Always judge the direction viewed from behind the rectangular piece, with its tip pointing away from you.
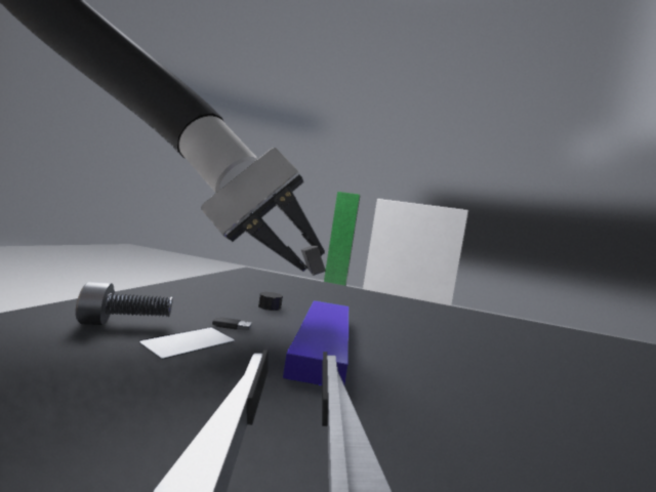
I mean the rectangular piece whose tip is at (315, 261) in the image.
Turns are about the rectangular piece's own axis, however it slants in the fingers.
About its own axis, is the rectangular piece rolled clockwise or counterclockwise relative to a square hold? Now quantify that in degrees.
22° counterclockwise
